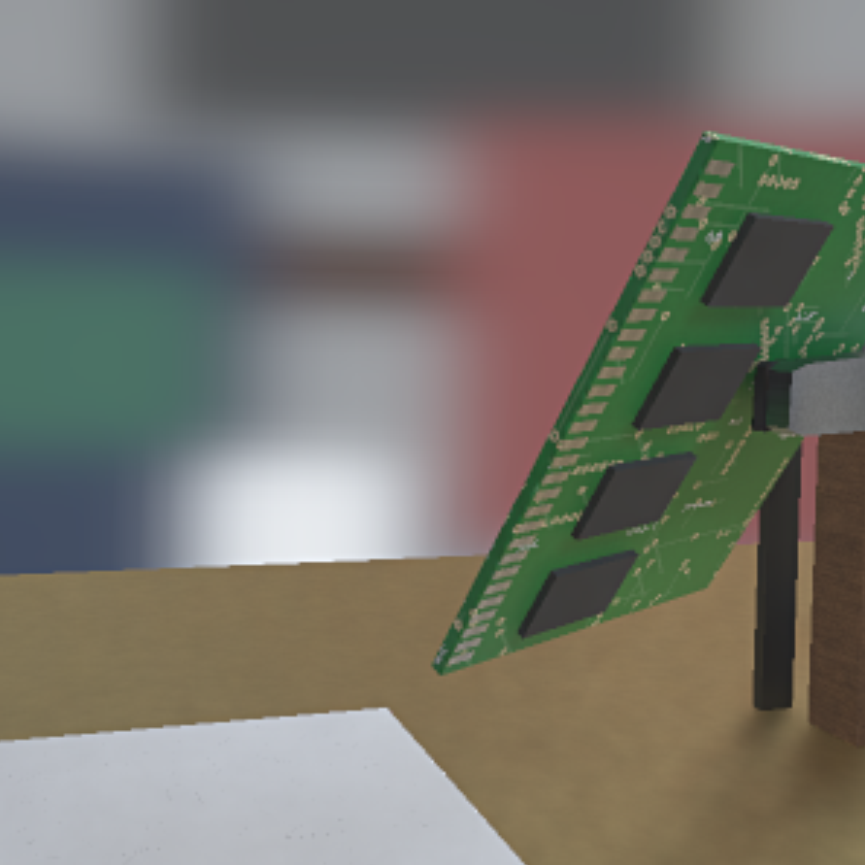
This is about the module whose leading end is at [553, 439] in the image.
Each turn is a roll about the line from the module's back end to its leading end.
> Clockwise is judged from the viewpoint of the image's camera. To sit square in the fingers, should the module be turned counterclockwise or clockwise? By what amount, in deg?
counterclockwise, 28.7°
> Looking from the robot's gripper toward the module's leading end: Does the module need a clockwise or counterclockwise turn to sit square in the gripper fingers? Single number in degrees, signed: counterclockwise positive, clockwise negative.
-28.7
